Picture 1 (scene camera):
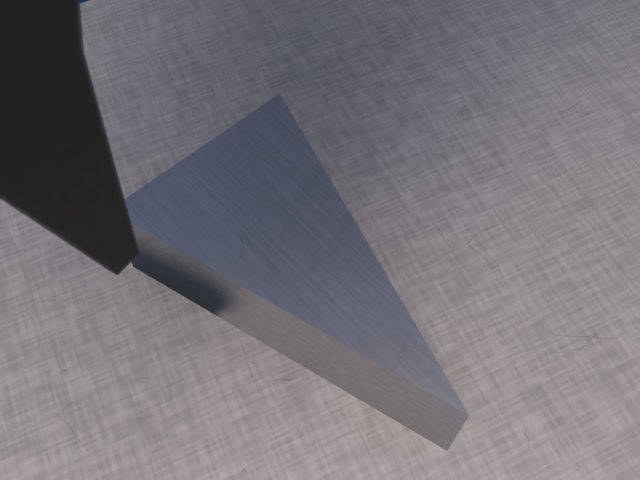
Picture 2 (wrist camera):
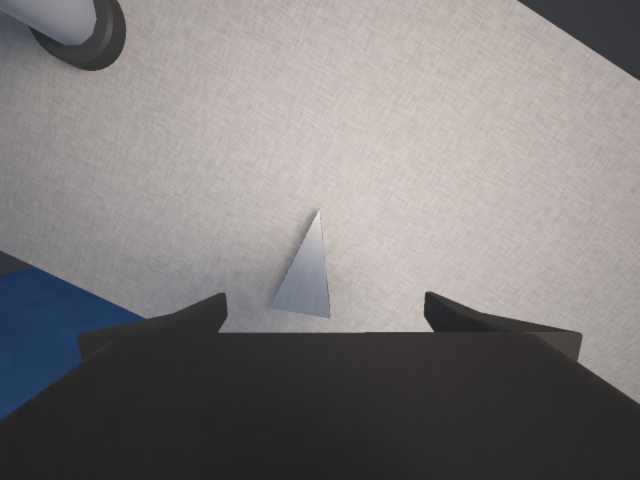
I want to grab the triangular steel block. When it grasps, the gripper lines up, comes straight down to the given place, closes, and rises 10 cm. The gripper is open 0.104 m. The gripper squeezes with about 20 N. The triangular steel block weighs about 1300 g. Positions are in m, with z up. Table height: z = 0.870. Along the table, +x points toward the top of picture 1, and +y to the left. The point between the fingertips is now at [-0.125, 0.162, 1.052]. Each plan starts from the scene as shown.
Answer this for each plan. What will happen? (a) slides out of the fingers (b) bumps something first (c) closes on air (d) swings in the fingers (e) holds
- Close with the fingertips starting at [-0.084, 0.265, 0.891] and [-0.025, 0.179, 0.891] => a
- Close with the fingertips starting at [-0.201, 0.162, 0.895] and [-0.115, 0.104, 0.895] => a
